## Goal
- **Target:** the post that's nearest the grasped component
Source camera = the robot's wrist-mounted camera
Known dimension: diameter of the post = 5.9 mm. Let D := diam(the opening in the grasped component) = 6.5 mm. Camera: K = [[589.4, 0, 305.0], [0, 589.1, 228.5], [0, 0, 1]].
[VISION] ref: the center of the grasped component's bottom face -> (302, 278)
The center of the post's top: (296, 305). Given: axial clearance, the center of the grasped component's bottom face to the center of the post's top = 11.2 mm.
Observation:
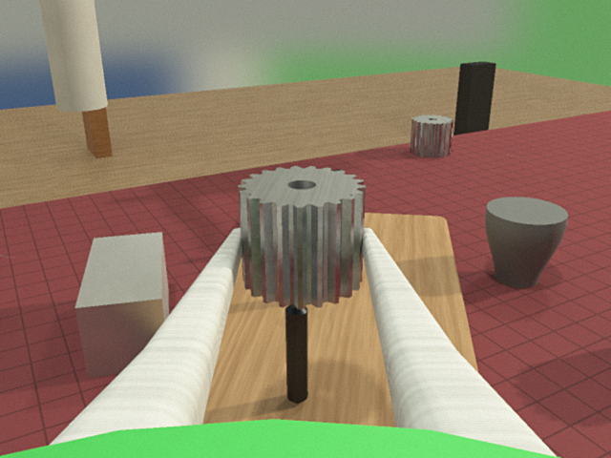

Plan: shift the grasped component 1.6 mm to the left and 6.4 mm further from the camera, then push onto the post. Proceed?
Yes. It's already straight, so go ahead.
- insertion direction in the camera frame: [0.00, 0.92, 0.39]
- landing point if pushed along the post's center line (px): (302, 318)
